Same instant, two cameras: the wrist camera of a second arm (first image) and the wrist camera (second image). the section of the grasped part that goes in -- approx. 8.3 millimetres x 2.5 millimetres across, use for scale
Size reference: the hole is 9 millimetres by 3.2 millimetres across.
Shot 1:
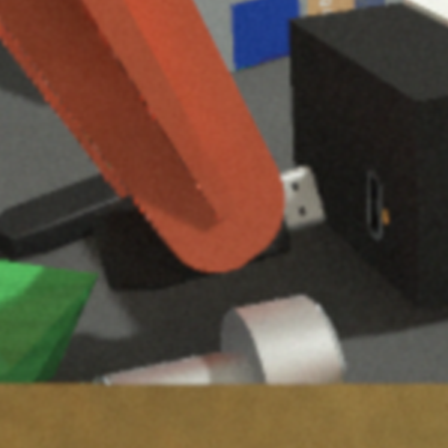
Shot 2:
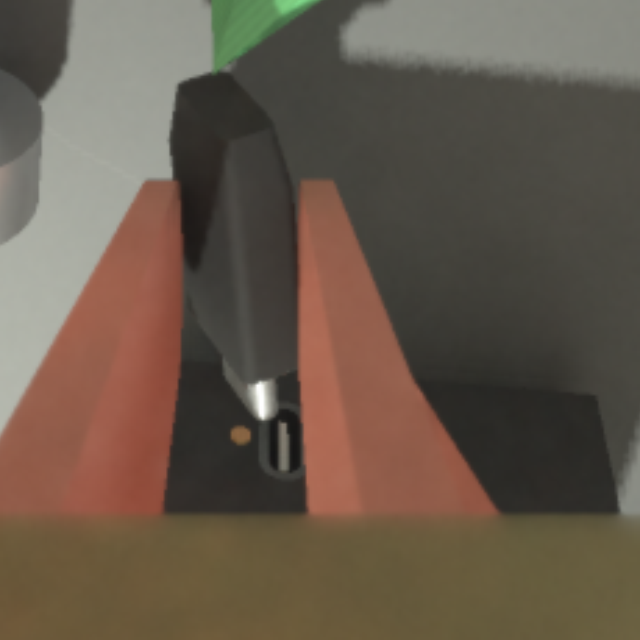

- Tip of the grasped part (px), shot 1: (314, 194)
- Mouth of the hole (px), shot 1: (374, 205)
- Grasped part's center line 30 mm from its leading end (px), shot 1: (121, 247)
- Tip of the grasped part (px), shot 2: (250, 393)
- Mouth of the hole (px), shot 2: (284, 440)
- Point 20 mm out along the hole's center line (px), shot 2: (309, 287)
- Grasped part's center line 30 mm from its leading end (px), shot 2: (226, 128)
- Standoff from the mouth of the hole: 0.0112 m
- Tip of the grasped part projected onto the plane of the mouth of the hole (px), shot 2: (238, 477)
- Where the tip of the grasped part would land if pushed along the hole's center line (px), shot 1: (386, 181)
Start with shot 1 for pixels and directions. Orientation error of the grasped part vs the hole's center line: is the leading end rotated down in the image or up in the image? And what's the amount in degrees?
Up, 5 deg
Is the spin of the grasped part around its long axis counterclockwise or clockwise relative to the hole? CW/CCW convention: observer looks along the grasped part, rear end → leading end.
Counterclockwise
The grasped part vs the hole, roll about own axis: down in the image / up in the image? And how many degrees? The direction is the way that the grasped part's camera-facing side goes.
Up, 26 deg
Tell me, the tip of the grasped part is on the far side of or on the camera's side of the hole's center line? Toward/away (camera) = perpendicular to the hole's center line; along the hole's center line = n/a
Camera's side
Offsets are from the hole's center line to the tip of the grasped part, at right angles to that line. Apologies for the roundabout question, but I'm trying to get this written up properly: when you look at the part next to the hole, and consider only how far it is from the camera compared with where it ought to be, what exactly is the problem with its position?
It's too close to the camera
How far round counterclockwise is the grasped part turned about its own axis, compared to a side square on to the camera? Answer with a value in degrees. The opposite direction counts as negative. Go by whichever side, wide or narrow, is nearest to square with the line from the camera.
0
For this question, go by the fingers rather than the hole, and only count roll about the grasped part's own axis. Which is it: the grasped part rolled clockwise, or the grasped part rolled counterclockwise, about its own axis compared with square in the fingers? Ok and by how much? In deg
Counterclockwise, 26 deg
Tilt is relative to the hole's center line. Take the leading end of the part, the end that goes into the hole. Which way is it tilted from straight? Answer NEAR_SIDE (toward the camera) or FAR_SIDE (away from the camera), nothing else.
FAR_SIDE
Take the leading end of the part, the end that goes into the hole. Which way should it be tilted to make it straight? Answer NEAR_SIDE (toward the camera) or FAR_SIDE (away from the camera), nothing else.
NEAR_SIDE
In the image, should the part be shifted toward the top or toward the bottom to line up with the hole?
Toward the bottom
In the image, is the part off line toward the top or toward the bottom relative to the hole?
Toward the top
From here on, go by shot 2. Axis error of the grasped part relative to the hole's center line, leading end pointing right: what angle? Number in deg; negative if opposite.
10
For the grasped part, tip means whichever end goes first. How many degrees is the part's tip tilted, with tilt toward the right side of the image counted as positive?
10°
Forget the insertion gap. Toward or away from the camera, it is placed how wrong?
Too much toward the camera
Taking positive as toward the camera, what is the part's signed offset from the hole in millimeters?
+5.9 mm
